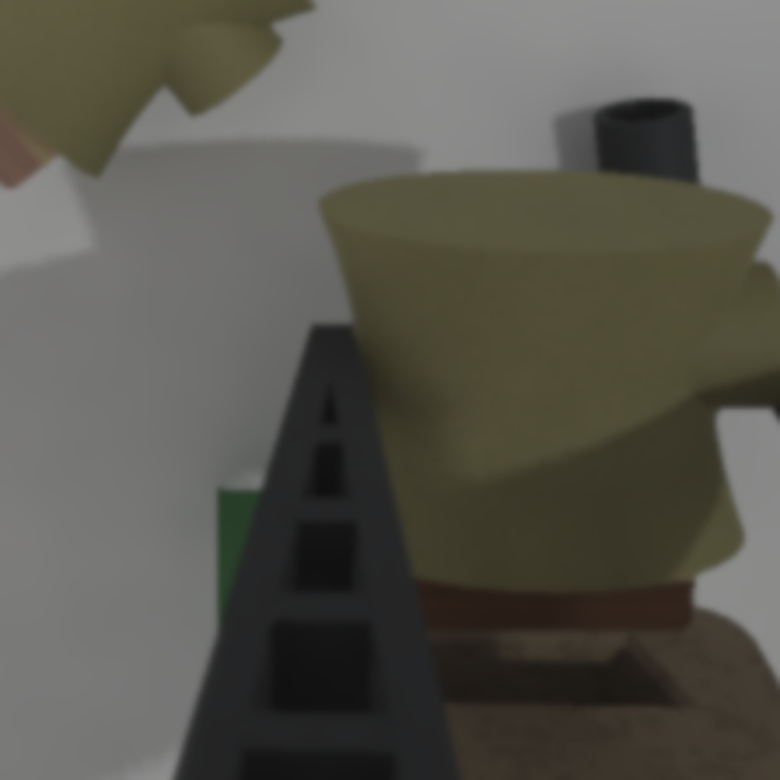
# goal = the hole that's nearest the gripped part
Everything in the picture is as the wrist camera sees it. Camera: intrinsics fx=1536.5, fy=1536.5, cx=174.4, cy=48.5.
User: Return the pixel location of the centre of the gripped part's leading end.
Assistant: (521, 602)
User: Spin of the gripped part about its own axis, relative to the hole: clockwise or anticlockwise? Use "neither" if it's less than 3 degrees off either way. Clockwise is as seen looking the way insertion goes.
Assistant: neither
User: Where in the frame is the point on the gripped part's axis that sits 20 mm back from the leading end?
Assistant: (531, 423)
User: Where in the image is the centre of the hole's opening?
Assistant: (511, 665)
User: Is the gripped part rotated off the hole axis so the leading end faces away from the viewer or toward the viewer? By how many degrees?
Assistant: 0 degrees
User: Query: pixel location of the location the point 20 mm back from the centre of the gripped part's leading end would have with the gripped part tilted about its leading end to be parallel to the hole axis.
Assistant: (531, 423)
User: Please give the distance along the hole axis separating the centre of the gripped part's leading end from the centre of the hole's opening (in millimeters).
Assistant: 6.0 mm
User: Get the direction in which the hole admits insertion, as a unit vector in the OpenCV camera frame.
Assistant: [0.00, 0.98, 0.22]
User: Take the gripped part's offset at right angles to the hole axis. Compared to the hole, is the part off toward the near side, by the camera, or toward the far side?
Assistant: Toward the far side, 2.0 mm.
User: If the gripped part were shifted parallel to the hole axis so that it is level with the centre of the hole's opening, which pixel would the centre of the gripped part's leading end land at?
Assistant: (518, 654)
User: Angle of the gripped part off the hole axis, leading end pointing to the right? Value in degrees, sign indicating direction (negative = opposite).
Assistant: 0
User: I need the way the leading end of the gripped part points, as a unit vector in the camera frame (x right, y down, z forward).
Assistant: [0.00, 0.98, 0.22]
